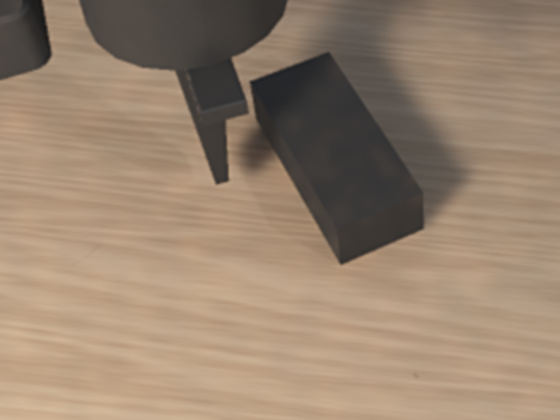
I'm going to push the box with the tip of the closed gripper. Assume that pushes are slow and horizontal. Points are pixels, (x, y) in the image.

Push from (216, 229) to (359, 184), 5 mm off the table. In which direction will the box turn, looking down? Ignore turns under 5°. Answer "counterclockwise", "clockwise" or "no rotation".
counterclockwise
